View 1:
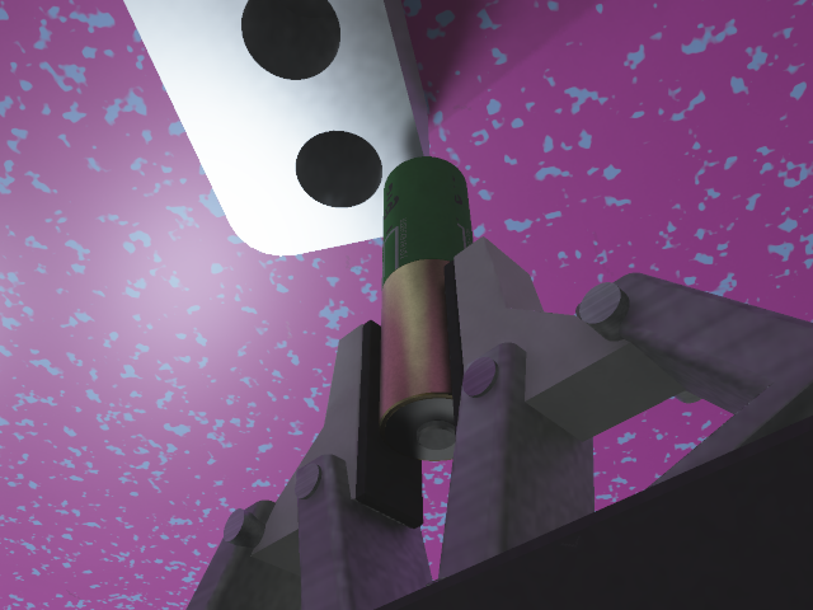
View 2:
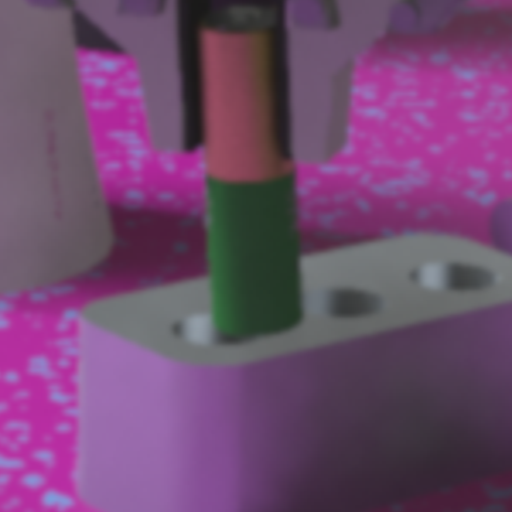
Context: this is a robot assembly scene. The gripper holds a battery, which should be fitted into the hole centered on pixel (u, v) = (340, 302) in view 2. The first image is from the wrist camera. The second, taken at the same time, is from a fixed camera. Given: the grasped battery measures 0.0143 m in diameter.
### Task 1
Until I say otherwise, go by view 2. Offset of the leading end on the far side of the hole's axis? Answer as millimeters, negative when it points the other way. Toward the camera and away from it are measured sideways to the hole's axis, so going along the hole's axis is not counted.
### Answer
-29.9
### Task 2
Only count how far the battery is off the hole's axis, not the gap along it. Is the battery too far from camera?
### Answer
No
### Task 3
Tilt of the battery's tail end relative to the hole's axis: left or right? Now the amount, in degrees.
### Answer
Left, 4 degrees
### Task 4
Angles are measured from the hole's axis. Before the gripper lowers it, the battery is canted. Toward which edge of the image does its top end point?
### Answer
Left
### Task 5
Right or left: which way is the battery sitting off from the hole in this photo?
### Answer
left
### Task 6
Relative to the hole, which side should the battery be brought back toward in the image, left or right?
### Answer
Right
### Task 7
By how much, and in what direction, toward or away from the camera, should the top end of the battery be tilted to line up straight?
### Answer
3° away from the camera
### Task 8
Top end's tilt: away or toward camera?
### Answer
toward
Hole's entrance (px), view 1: [291, 32]
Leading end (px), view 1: [425, 190]
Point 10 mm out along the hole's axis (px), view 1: [282, 56]
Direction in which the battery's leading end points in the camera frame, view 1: [-0.01, -0.70, 0.71]
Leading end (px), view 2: [257, 321]
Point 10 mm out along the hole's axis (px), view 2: [343, 245]
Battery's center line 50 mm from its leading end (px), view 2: [243, 18]
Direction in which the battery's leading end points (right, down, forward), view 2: [0.00, 0.95, 0.33]
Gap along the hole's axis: 6.3 mm
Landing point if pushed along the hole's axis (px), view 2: [256, 359]
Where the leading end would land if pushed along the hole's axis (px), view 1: [424, 172]
